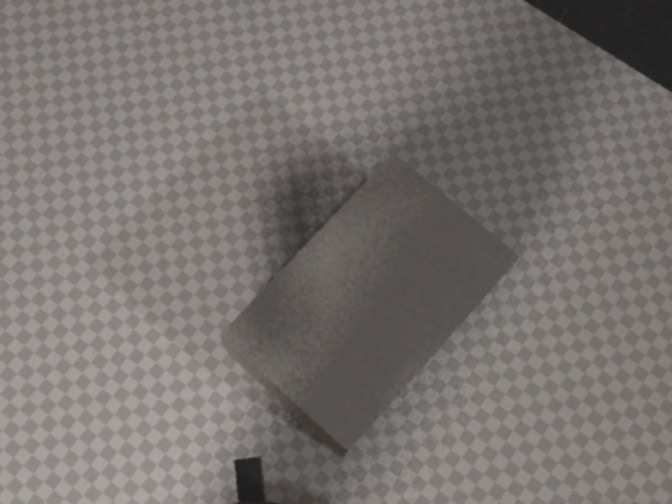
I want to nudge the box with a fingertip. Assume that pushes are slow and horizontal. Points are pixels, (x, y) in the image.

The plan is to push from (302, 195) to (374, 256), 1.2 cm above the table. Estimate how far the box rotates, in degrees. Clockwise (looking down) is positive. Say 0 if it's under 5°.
22
